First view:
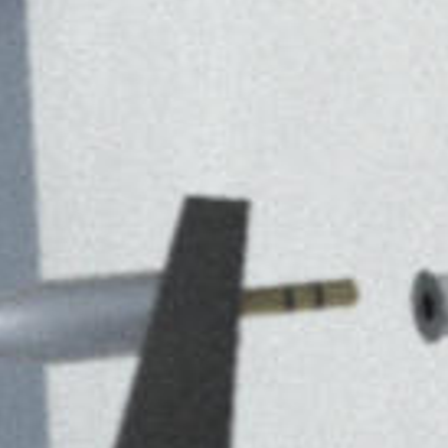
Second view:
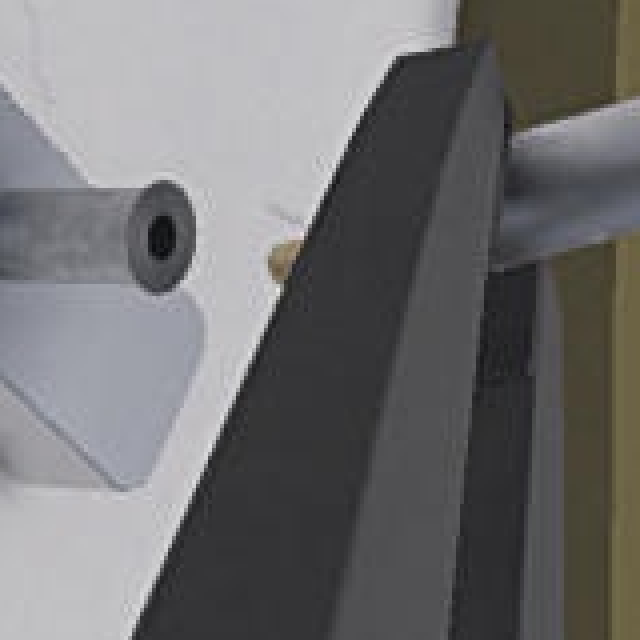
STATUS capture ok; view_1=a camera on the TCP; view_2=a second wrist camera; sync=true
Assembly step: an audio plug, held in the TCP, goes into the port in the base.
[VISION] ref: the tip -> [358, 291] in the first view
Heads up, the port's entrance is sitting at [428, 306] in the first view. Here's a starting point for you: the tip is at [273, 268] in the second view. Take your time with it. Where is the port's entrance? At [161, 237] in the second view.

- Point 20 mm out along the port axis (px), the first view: [272, 326]
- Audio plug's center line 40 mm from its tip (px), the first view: [8, 326]
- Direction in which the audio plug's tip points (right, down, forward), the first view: [0.99, -0.08, 0.14]
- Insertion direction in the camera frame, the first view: [0.89, -0.05, 0.44]
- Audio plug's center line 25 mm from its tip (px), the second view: [567, 184]
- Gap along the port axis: 9.4 mm
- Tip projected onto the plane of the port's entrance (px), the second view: [175, 266]
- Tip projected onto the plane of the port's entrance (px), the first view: [429, 283]
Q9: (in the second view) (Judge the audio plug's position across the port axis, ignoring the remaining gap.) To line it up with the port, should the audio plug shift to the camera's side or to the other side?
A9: the camera's side
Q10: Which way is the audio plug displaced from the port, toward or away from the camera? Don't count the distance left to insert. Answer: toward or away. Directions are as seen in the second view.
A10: away
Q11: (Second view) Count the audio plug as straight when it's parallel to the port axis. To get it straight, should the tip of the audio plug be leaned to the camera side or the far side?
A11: Lean it 10° to the far side.
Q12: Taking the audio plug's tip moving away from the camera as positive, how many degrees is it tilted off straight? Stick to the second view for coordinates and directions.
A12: -10°
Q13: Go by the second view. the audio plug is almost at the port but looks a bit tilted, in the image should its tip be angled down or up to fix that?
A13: its tip should be angled up.
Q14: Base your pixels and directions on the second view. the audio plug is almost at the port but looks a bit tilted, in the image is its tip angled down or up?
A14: its tip is angled down.
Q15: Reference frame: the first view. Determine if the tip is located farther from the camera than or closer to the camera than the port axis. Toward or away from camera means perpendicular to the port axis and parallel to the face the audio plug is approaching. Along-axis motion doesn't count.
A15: Closer
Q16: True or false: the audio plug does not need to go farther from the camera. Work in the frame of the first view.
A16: False
